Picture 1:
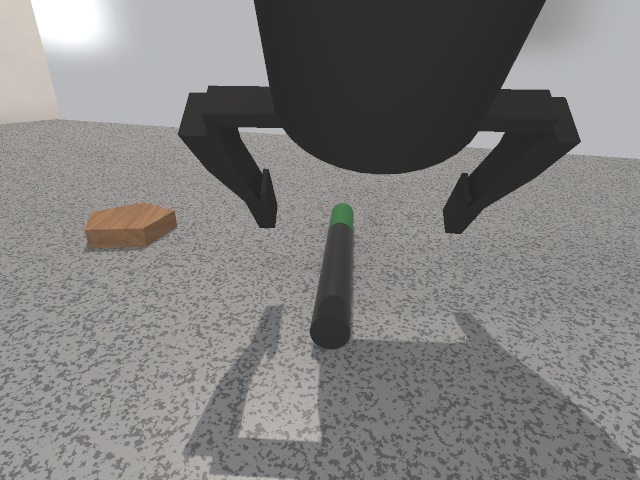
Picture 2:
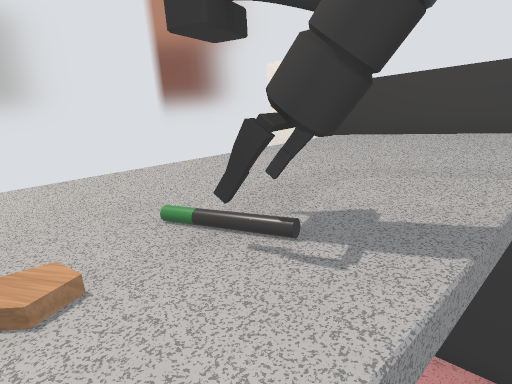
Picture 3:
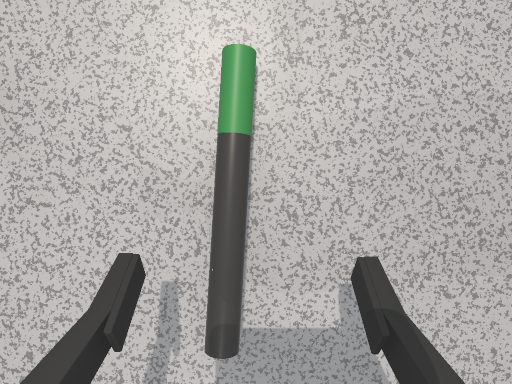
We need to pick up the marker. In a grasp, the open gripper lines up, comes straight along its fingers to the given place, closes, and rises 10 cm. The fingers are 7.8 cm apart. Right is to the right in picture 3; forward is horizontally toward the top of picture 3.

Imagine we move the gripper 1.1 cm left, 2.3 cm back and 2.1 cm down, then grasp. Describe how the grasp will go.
It slips out as the fingers close.

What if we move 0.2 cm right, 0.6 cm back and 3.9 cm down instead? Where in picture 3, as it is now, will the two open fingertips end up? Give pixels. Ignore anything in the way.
[174, 259] and [332, 261]

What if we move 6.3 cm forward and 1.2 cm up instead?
[132, 84] and [363, 90]

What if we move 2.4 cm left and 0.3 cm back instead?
[77, 273] and [289, 276]
